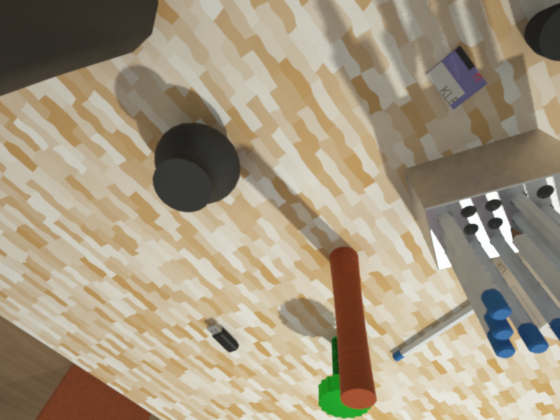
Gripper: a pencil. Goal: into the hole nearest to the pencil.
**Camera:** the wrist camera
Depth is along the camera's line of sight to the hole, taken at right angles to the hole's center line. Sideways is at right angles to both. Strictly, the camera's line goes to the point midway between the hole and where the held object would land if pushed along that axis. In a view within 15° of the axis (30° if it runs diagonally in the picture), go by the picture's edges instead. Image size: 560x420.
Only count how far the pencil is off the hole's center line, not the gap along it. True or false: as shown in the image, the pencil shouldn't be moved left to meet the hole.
True

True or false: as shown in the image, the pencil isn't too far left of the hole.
False

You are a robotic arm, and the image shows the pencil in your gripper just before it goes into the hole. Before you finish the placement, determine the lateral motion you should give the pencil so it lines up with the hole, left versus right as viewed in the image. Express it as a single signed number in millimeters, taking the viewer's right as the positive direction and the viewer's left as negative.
+1 mm
